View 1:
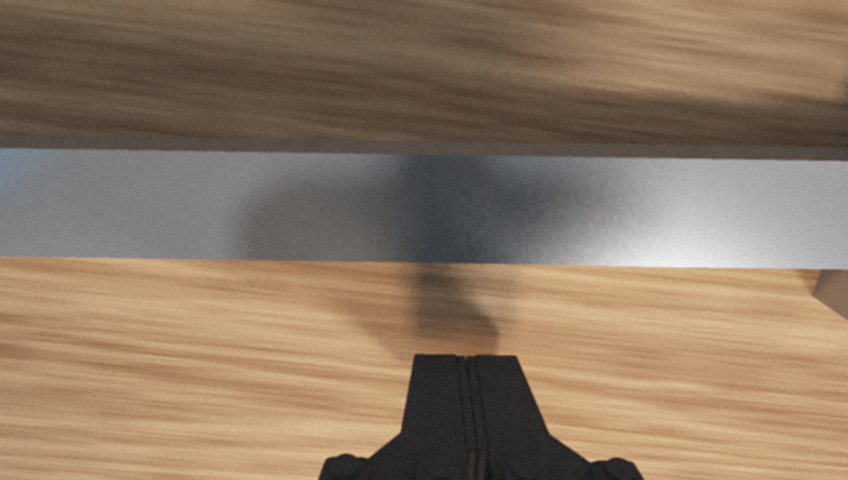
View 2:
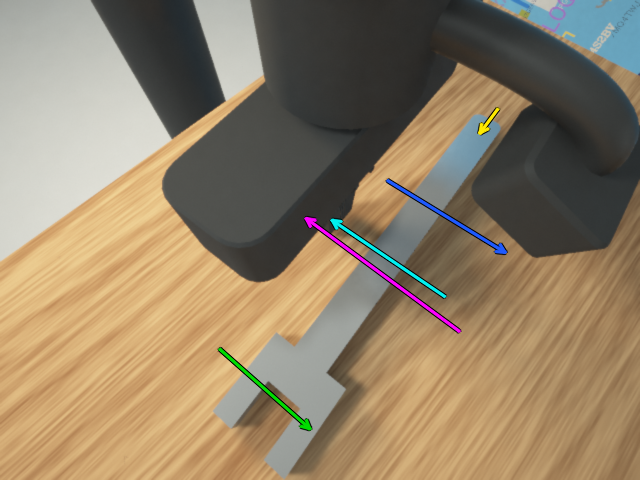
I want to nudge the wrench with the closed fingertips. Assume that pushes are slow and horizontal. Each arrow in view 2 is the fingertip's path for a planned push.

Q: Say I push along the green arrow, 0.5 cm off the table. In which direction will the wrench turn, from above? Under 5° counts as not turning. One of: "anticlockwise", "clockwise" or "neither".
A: anticlockwise
